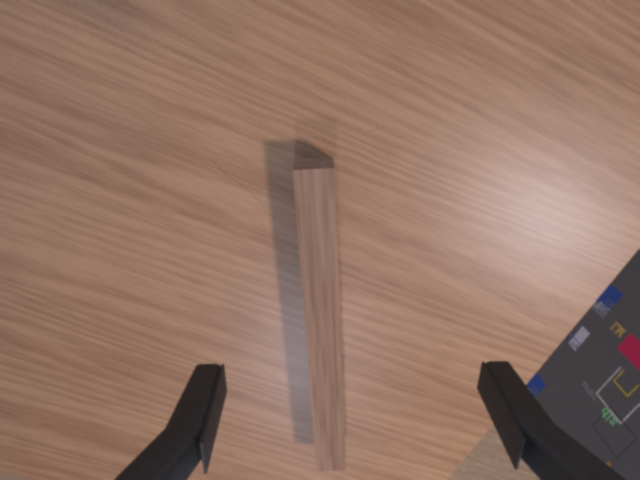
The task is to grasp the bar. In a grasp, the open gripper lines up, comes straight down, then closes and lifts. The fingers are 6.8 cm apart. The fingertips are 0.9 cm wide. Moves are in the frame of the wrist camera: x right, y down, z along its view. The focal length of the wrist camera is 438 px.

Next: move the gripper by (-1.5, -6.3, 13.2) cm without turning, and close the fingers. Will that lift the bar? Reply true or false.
false
